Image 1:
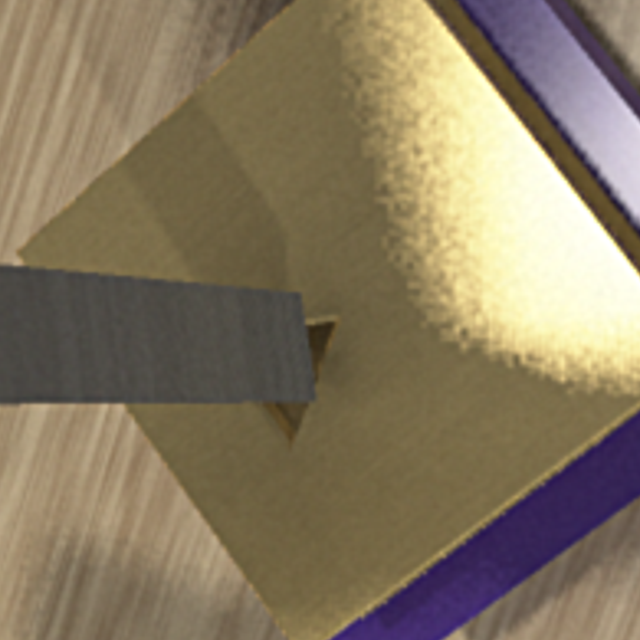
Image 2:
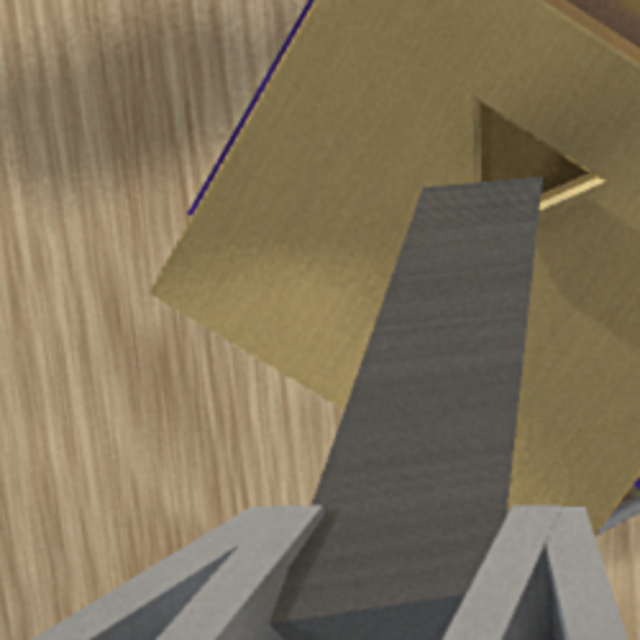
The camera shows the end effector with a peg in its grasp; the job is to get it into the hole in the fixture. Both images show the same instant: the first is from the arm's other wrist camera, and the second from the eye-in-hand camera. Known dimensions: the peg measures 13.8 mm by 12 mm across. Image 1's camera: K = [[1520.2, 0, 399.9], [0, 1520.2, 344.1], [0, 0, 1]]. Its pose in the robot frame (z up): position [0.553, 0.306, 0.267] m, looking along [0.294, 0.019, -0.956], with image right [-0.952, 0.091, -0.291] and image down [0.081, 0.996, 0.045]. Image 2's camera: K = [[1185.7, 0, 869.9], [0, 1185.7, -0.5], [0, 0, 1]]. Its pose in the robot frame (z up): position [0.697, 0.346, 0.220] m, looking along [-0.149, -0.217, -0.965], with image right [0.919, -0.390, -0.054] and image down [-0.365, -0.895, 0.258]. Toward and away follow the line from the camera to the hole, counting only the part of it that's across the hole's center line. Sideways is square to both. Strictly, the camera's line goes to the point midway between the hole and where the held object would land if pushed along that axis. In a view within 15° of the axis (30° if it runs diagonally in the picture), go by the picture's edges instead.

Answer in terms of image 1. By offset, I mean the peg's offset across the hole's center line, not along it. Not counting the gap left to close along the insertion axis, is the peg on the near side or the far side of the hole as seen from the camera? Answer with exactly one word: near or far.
near

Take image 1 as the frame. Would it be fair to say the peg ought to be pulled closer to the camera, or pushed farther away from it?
pushed

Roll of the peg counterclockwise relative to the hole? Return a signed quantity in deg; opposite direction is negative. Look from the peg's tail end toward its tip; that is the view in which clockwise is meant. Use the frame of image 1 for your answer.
34

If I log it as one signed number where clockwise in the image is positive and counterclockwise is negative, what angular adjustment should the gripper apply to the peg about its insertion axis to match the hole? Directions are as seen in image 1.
34°

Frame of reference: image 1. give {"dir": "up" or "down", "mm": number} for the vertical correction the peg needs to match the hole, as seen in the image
{"dir": "down", "mm": 1.6}

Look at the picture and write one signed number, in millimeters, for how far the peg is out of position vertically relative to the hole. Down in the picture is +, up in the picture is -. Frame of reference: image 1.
-1.6 mm

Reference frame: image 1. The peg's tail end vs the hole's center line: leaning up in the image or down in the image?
up

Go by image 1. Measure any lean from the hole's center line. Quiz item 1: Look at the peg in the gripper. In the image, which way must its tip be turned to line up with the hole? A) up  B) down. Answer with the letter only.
A

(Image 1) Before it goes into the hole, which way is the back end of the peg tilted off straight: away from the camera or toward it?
The back end is tilted 15° away from the camera.

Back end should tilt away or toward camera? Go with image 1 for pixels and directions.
toward
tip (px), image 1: (283, 353)
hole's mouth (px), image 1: (278, 367)
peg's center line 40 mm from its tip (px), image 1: (50, 344)
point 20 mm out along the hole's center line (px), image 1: (214, 377)
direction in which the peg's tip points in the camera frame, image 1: [0.53, 0.03, 0.84]
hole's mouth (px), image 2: (517, 172)
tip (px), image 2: (486, 212)
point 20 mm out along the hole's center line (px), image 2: (455, 245)
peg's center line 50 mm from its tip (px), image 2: (433, 461)
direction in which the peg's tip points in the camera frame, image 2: [-0.22, -0.24, 0.95]
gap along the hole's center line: 5.6 mm
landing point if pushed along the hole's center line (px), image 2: (502, 193)
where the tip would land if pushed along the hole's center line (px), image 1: (299, 351)
